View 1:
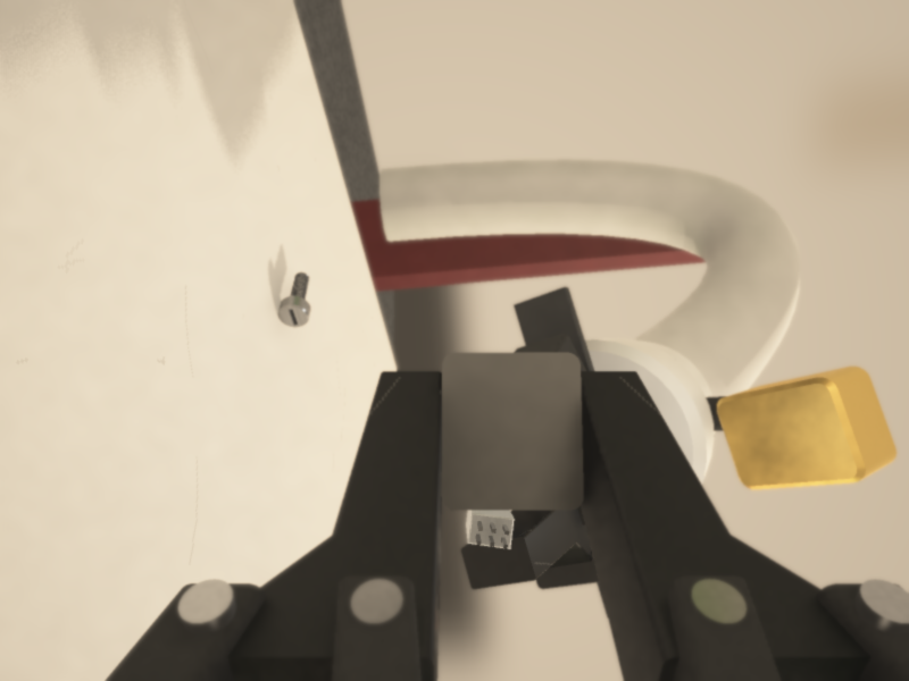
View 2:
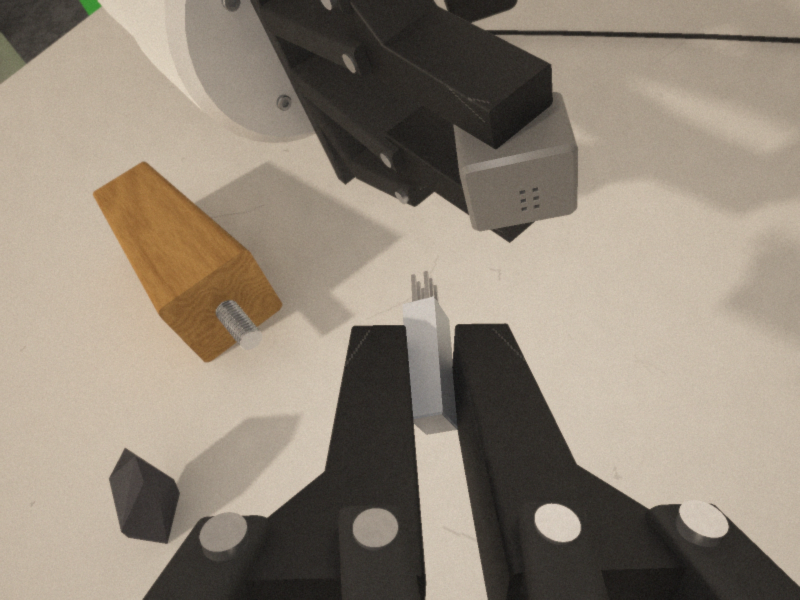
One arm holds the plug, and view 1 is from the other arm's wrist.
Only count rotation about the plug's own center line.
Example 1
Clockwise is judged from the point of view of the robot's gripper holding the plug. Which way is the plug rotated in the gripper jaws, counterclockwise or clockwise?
counterclockwise
